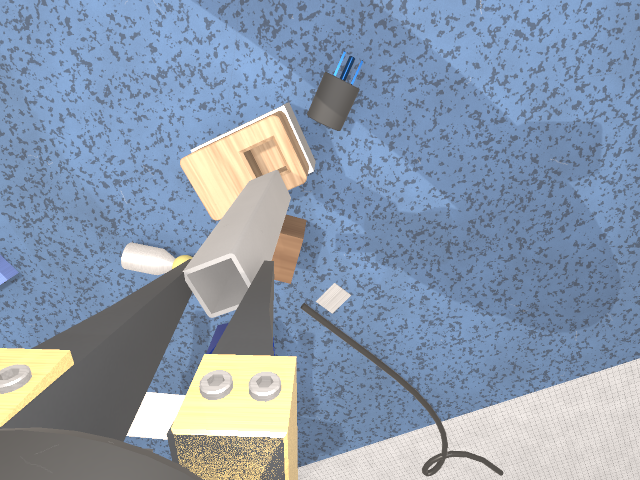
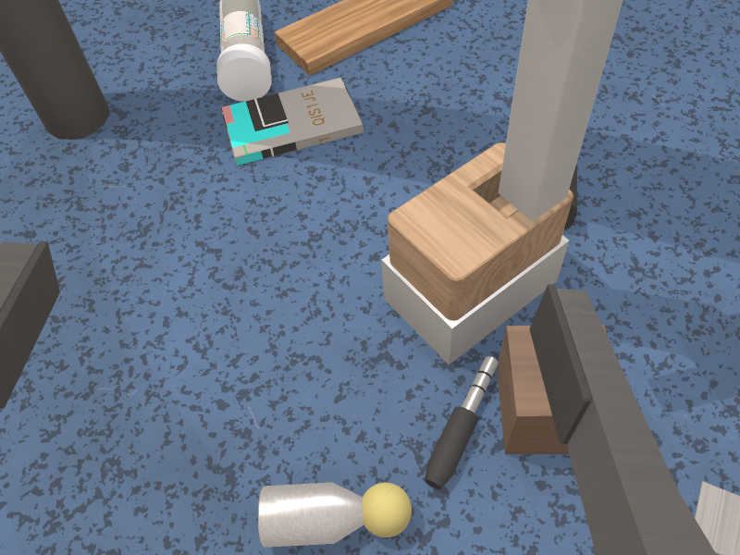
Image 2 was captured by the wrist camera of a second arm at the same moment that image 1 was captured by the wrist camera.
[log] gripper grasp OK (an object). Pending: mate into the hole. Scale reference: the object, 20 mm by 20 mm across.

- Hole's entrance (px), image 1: x=265, y=162
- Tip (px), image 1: x=269, y=190
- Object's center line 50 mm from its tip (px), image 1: x=254, y=220
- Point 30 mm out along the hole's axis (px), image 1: x=256, y=173
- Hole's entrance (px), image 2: x=507, y=188
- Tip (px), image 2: x=532, y=194
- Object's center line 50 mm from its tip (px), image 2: x=553, y=97
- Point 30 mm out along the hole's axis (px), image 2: x=515, y=136
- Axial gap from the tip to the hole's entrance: 10.9 mm
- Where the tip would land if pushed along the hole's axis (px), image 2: x=528, y=211
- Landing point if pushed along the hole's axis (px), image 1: x=272, y=185
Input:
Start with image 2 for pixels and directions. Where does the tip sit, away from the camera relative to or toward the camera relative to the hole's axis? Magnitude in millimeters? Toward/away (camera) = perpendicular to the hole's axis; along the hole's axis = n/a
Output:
Toward, 11.1 mm
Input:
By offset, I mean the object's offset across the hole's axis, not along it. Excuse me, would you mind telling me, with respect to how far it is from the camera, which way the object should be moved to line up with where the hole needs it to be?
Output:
Farther from the camera
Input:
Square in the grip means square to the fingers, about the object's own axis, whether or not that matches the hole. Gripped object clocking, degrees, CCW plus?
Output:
+23.6°
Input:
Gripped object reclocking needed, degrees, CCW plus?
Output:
-23.6°
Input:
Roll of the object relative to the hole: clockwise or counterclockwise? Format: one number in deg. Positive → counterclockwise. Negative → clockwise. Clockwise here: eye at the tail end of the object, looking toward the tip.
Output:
-1.3
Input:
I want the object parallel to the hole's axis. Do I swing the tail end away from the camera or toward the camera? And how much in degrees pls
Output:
Away, 0.7°
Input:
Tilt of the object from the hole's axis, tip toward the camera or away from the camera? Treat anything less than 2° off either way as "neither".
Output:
neither
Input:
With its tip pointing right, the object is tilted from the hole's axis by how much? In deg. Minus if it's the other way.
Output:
-0.2
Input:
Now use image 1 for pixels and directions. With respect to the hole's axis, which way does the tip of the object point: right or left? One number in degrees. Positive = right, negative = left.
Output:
0.2
